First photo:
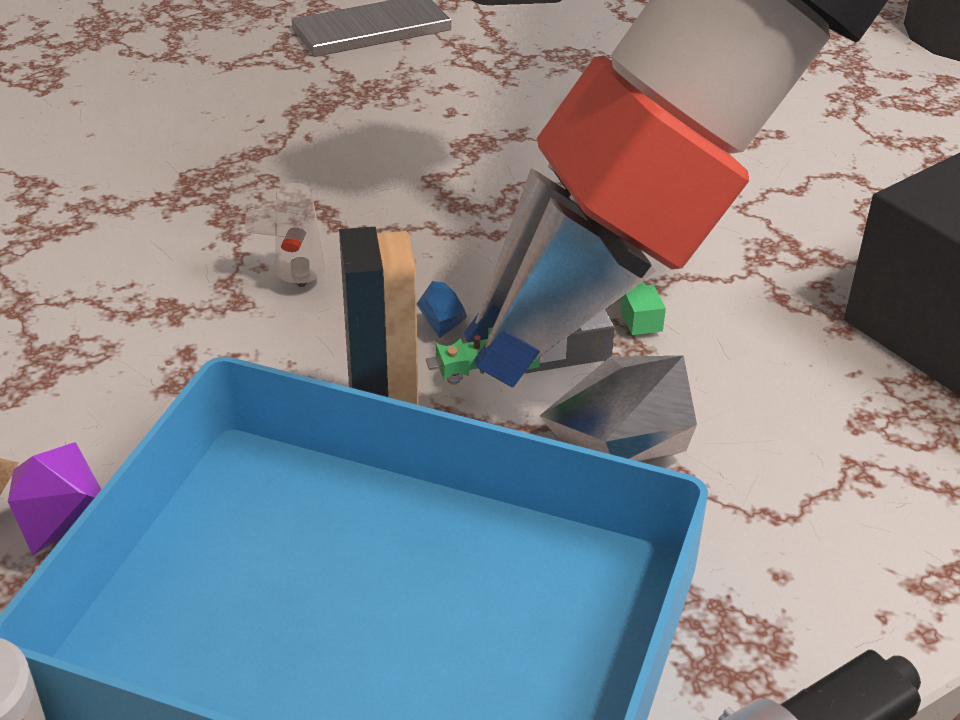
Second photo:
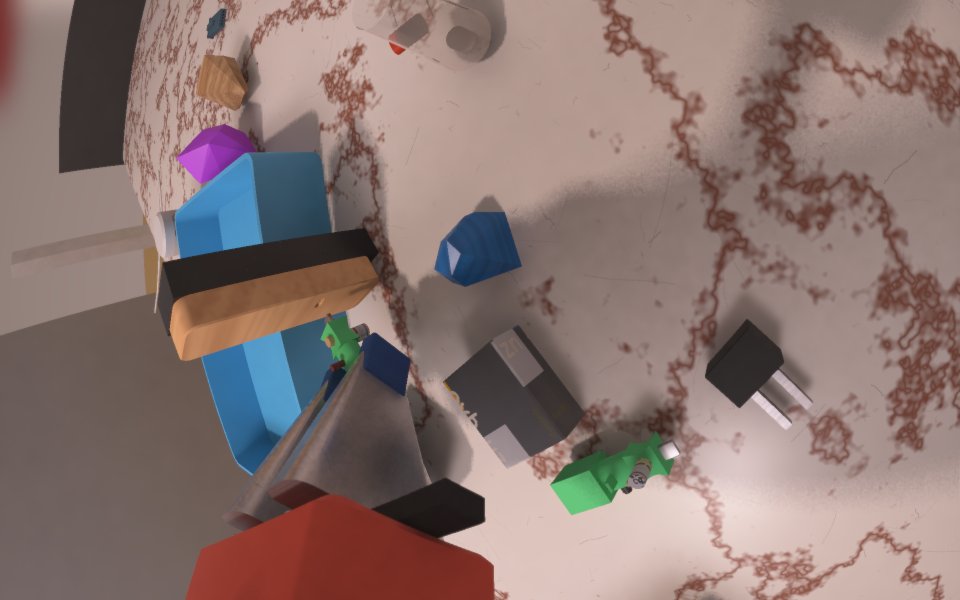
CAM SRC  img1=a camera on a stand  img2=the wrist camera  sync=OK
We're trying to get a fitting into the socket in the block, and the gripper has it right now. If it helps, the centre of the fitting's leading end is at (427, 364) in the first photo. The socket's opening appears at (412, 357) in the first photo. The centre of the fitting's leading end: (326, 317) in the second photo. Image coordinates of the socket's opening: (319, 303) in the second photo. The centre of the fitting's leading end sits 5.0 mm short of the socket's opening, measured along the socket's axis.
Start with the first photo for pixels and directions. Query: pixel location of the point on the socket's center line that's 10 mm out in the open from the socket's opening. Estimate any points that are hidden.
(440, 355)
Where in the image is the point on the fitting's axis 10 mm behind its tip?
(454, 359)
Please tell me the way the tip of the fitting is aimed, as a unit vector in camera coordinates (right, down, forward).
[-0.96, 0.18, -0.23]
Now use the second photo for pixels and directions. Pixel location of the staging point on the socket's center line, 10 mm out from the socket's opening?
(332, 327)
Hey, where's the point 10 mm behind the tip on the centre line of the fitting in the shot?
(340, 339)
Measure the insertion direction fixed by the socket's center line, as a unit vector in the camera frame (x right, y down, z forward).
[-0.53, -0.84, 0.14]
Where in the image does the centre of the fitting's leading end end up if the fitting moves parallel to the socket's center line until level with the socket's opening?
(320, 305)
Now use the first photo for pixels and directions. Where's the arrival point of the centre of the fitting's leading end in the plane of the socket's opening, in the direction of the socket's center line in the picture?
(413, 365)
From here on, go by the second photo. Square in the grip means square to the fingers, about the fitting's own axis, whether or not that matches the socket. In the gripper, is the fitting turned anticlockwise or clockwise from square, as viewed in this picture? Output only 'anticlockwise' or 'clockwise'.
anticlockwise
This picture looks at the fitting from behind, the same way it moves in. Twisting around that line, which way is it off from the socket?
Counterclockwise.
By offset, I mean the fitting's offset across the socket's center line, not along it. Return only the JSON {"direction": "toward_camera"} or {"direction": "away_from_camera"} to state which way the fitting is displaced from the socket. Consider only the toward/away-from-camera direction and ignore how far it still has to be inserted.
{"direction": "away_from_camera"}
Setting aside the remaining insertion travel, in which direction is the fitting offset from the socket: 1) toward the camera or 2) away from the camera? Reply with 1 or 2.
2
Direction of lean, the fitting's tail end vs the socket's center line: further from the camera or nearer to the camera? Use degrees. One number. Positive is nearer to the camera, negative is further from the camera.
7
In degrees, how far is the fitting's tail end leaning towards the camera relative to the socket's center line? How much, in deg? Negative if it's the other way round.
7
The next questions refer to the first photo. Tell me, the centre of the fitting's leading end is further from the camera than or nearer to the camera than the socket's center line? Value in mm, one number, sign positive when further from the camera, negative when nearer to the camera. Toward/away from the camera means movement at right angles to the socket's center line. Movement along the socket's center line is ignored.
-0.8
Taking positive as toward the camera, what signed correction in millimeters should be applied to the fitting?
-0.8 mm
